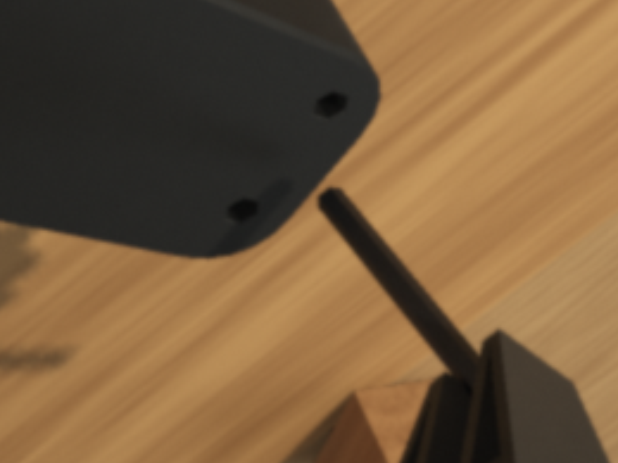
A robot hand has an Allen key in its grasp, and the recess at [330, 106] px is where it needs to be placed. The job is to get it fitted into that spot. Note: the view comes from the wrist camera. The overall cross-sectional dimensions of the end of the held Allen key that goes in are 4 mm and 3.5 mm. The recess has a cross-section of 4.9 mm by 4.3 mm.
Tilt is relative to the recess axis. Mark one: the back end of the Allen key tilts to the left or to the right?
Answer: right

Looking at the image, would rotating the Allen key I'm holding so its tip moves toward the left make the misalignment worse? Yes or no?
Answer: Yes

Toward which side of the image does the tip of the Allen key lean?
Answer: Left

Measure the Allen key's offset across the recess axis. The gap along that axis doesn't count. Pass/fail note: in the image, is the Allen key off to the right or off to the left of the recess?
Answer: Off to the left

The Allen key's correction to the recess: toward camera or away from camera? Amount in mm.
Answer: Toward camera, 7.8 mm.

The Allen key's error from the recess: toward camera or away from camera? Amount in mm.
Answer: Away from camera, 7.8 mm.

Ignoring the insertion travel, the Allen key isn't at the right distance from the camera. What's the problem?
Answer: It's too far from the camera.
